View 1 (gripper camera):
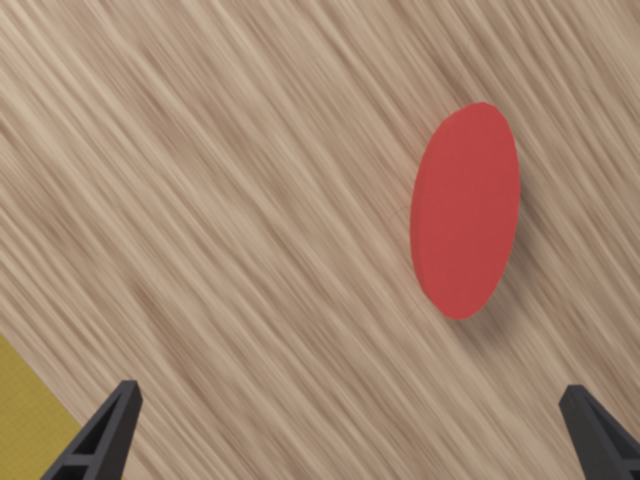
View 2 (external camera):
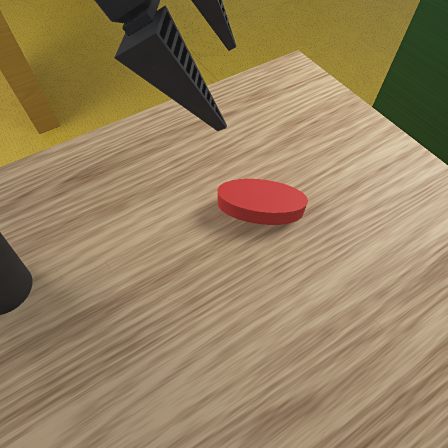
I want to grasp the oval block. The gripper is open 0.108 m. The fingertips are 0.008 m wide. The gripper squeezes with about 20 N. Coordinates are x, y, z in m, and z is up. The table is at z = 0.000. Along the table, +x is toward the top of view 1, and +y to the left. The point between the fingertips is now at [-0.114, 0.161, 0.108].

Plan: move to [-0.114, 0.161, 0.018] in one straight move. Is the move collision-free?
No

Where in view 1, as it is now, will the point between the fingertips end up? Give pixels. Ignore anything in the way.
[337, 303]

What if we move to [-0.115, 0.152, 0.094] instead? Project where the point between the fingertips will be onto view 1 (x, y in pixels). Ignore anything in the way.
[382, 373]

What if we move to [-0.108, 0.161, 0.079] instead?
[345, 331]
